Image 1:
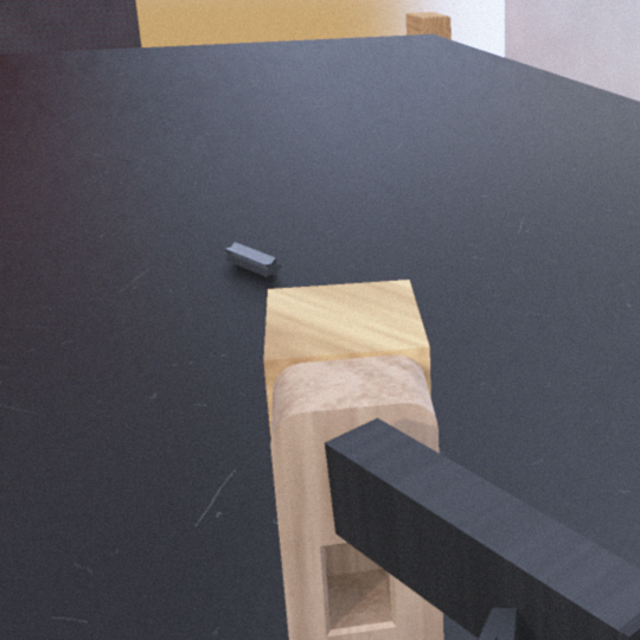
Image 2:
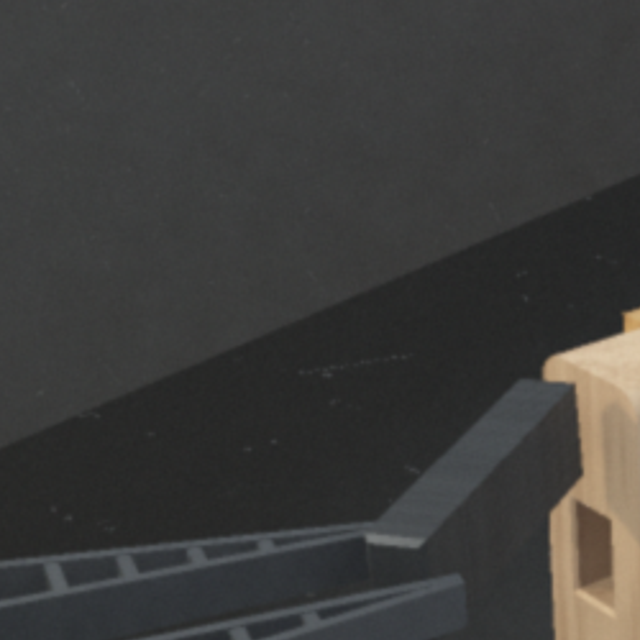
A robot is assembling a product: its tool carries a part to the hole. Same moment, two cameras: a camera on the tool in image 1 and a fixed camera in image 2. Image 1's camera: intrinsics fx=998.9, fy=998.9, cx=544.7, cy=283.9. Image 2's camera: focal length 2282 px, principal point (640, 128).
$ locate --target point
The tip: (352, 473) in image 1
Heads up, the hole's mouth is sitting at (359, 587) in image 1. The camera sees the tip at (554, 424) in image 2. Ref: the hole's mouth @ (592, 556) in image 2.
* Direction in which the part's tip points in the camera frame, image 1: [-0.71, -0.26, 0.65]

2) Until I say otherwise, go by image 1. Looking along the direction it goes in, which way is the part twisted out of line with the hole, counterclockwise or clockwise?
It's twisted 3° counterclockwise out of line.
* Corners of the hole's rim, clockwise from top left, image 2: (572, 500), (608, 522), (612, 613), (576, 590)
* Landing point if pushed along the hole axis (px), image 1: (350, 451)

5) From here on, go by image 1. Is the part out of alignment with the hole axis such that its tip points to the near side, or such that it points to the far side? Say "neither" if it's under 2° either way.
neither
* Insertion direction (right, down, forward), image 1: [-0.23, -0.35, 0.91]

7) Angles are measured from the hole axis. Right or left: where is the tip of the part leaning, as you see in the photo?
left

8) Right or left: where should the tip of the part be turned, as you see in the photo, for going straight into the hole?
right
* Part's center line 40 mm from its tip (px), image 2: (430, 556)
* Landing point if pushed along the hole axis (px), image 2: (586, 413)
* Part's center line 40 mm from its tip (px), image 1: (581, 622)
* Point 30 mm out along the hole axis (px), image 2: (412, 626)

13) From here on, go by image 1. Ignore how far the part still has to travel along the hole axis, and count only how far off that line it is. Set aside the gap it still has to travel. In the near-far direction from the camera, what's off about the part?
It's too near the camera.
